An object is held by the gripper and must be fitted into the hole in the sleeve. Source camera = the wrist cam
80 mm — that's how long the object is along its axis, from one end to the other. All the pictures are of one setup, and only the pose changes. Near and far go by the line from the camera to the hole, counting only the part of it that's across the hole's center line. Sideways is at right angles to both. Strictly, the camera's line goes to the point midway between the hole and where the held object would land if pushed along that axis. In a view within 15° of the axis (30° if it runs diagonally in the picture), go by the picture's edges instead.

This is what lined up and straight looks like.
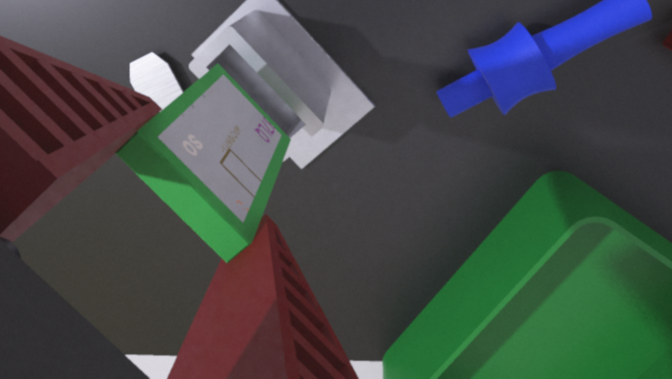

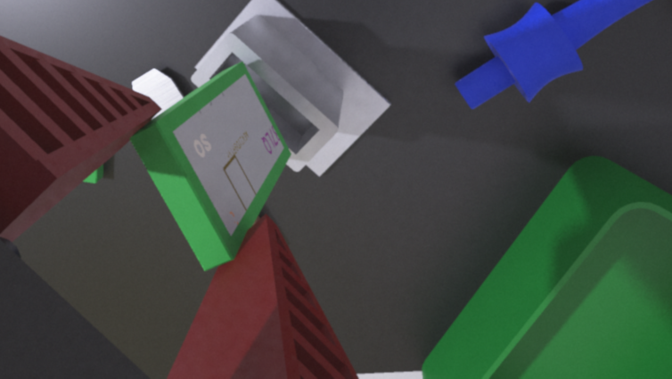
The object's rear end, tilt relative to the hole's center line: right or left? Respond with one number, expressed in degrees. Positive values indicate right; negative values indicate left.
-3.2
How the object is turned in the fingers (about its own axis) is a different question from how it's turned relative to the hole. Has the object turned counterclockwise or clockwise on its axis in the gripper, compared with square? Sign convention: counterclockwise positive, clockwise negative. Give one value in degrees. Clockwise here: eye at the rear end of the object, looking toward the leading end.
-15.9
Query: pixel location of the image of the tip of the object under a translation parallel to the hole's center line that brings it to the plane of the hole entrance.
(260, 108)

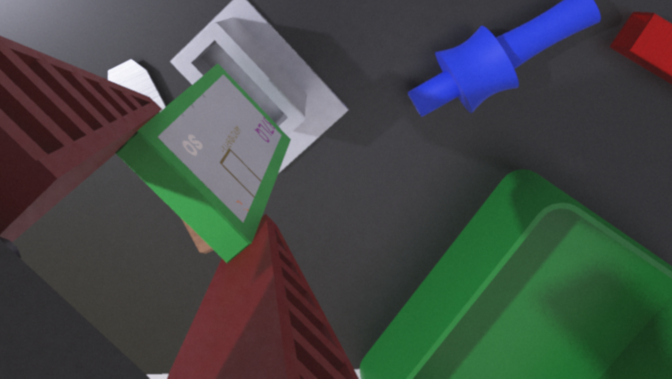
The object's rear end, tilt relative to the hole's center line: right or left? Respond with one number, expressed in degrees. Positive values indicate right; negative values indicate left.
-4.6
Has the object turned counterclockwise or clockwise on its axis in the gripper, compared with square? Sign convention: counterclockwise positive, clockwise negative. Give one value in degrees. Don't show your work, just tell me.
0.0
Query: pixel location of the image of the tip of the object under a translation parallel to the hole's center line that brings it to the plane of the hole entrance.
(254, 96)

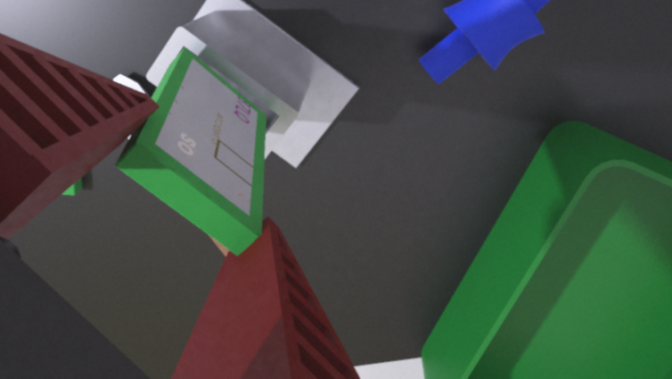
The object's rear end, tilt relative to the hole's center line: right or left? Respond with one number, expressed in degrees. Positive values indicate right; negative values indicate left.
7.8
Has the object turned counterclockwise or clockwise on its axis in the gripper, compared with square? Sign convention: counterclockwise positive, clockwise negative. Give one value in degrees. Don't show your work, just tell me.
3.6
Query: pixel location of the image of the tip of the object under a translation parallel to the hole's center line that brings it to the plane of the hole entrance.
(221, 87)

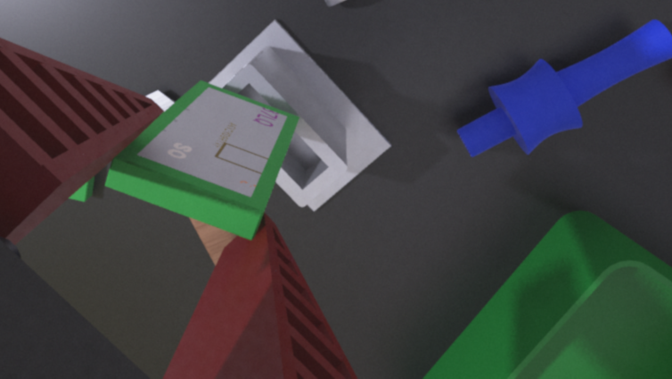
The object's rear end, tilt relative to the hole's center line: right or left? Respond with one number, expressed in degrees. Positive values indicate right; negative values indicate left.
-0.7
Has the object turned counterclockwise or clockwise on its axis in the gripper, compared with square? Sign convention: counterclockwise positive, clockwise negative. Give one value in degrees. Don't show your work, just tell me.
27.1
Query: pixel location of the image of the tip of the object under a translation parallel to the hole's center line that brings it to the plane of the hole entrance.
(248, 107)

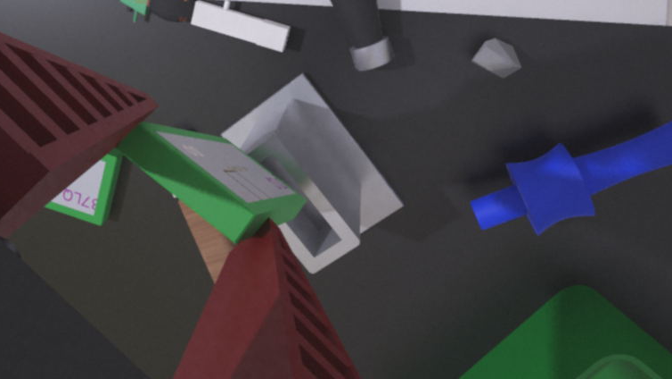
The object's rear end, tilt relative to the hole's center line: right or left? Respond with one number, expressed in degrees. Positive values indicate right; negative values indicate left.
-10.1
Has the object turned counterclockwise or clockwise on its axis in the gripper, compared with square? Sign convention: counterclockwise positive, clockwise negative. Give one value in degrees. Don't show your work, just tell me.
11.3
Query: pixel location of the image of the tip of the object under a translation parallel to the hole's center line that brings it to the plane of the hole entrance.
(262, 172)
